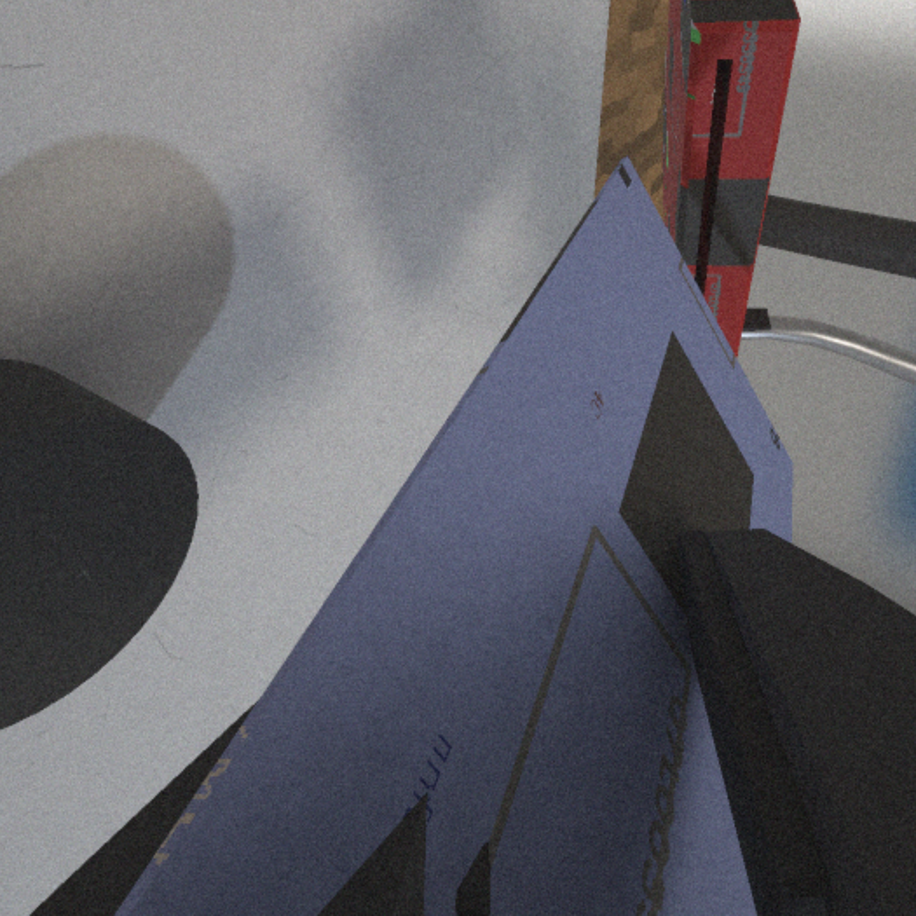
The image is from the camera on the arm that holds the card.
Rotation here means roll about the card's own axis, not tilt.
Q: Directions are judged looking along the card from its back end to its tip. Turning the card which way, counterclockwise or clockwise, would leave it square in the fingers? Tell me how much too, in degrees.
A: clockwise, 26°

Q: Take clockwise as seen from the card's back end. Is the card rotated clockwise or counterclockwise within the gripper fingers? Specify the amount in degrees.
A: counterclockwise, 26°
